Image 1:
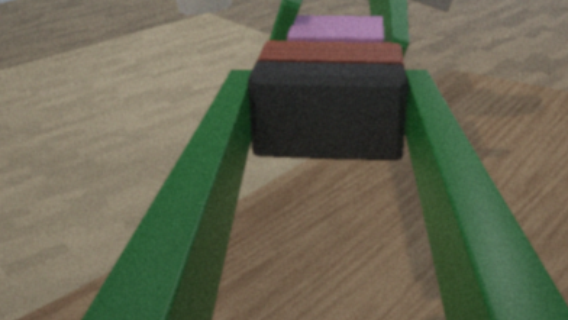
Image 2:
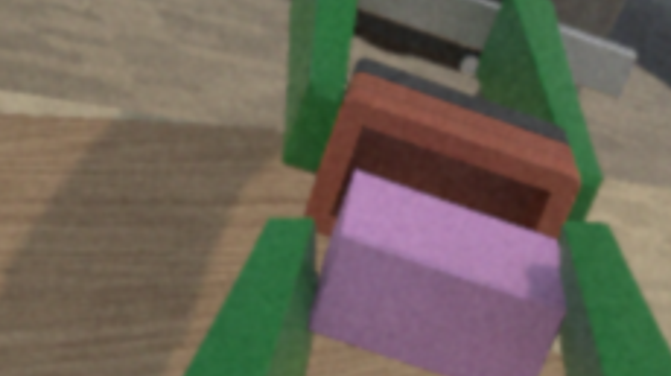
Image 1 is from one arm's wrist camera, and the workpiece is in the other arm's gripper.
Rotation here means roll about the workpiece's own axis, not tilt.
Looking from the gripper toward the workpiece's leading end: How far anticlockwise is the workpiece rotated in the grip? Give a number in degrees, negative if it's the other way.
-19.3
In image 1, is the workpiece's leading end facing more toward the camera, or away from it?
toward
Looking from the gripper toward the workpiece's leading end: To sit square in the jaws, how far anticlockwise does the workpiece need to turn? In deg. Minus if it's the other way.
+19.3
